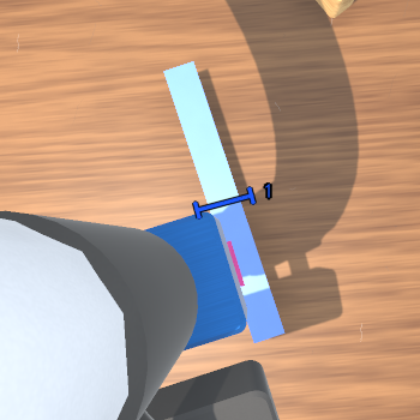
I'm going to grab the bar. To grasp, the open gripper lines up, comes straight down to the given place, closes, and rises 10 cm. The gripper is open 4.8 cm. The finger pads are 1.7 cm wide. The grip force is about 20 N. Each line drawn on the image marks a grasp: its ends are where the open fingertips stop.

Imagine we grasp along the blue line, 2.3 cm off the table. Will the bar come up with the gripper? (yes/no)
yes
